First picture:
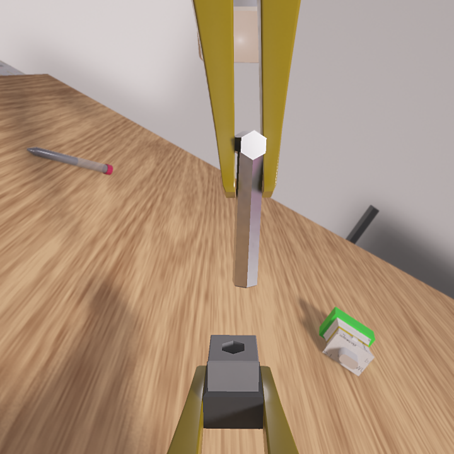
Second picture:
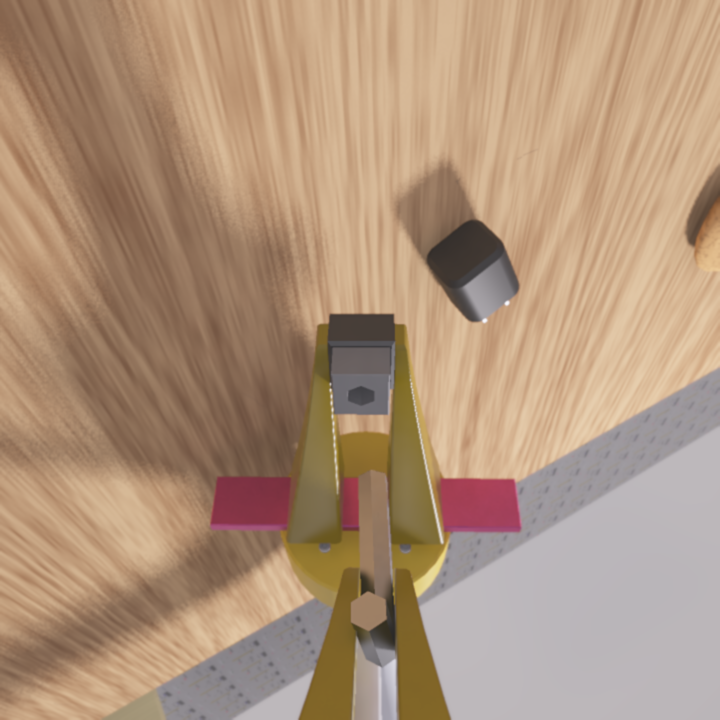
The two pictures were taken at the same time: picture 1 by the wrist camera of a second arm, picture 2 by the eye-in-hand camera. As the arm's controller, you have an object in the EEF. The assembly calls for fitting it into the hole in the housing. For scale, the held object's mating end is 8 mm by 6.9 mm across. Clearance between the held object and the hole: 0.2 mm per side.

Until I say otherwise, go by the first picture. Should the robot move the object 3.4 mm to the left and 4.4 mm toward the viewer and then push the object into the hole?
No. That move goes the wrong way. Roll the object 9 degrees clockwise, as seen from its back end. Move the object 3.4 mm to the left and 4.4 mm away from the viewer. Then push it straight in.
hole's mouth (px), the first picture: x=233, y=347
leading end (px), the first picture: x=244, y=284
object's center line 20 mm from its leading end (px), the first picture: x=247, y=220
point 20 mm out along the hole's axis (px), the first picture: x=233, y=290
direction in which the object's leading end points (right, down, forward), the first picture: [-0.03, 0.98, 0.21]
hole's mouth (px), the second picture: x=361, y=396
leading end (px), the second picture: x=372, y=477
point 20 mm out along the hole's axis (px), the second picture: x=359, y=455
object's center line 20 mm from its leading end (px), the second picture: x=375, y=547
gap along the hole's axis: 23.9 mm
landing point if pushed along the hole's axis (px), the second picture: x=373, y=406
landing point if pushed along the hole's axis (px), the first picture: x=243, y=354
